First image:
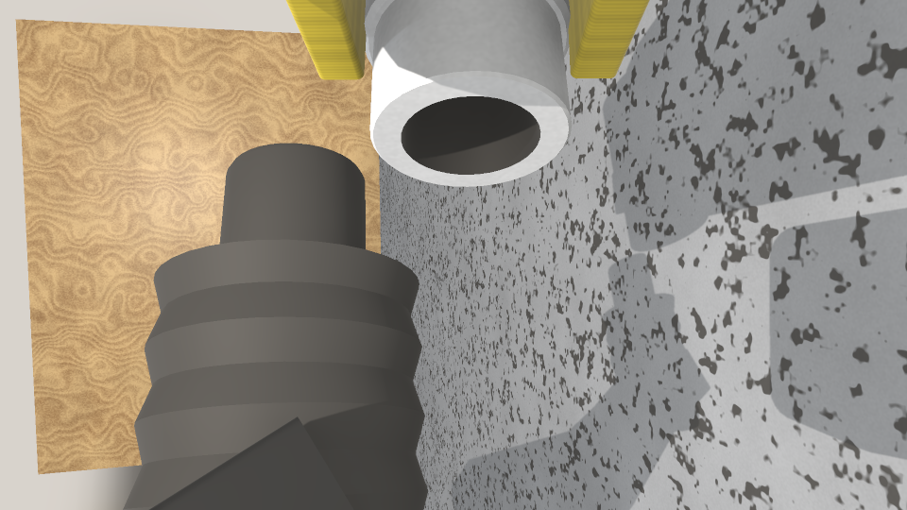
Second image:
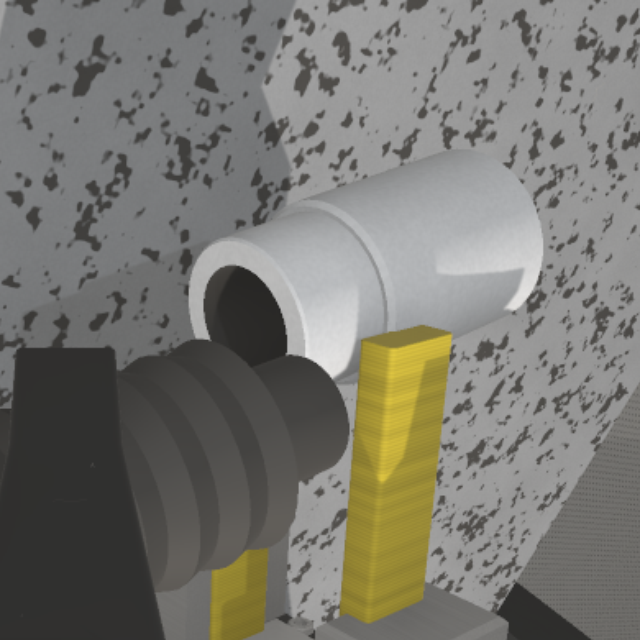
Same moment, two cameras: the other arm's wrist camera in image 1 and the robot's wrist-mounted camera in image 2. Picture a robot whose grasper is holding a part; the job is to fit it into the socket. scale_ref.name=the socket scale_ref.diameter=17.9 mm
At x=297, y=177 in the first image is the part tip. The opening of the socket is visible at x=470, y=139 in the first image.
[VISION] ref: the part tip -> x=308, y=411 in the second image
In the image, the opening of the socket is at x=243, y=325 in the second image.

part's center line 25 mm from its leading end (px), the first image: x=288, y=394
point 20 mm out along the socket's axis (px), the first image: x=475, y=286
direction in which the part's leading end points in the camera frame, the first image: [-0.06, -0.92, 0.38]
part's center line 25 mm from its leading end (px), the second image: x=149, y=475
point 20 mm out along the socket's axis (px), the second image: x=132, y=369
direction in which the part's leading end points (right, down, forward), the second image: [0.85, -0.32, 0.42]
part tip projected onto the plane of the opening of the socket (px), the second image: x=350, y=392
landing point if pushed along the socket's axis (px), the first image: x=302, y=122

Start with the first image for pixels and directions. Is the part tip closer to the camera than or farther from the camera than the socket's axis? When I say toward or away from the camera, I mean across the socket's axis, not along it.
closer

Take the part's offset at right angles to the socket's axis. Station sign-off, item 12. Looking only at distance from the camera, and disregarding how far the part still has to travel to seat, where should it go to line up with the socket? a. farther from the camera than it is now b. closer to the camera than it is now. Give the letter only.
a

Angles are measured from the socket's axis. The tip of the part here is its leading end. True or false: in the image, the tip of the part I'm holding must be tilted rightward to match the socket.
True

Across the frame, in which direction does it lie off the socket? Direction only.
left

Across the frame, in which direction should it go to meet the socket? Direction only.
right

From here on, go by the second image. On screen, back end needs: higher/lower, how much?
Lower, 2.0°

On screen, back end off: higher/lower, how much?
Higher, 2.0°
